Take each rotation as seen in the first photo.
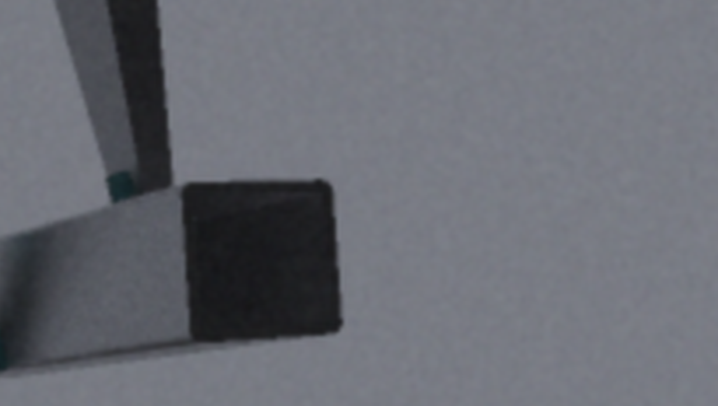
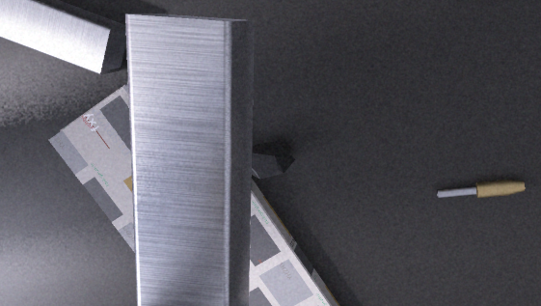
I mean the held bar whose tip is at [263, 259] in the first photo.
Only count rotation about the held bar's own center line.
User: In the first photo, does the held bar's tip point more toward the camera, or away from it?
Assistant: Toward
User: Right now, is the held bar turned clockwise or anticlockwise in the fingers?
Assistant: Clockwise
